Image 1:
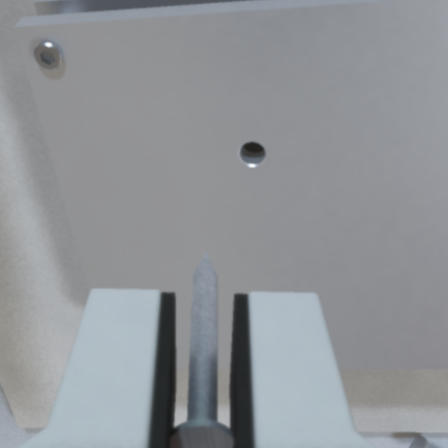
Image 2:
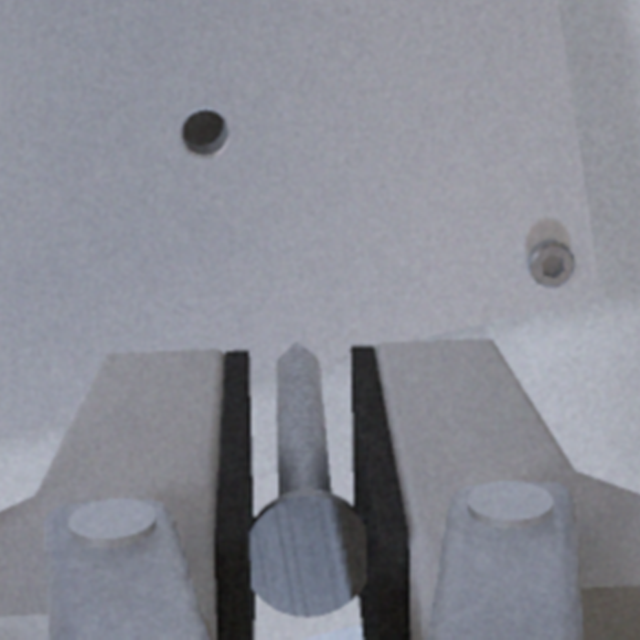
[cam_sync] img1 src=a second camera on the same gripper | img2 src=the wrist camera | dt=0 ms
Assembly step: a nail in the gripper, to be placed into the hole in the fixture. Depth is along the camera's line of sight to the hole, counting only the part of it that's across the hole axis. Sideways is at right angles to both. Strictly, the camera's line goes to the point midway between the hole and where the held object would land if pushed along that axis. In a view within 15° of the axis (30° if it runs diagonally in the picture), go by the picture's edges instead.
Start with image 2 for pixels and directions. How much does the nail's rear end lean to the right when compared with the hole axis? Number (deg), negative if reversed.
-7
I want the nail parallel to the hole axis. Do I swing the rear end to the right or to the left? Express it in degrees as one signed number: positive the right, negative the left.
7
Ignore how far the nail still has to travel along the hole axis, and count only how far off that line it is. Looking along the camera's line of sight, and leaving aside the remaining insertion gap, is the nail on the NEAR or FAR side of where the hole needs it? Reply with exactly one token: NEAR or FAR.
FAR
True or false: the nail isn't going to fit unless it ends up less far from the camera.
True
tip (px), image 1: (205, 254)
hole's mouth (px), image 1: (252, 154)
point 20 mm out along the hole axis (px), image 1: (242, 211)
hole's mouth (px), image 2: (205, 133)
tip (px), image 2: (296, 345)
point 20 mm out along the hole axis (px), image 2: (223, 180)
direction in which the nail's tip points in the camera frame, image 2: [-0.07, -0.14, 0.99]
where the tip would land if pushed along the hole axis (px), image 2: (239, 203)
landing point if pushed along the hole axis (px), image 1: (236, 115)
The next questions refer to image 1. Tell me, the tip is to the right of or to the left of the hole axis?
left
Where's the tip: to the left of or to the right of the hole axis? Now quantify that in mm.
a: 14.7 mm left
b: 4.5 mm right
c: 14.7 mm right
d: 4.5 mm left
d
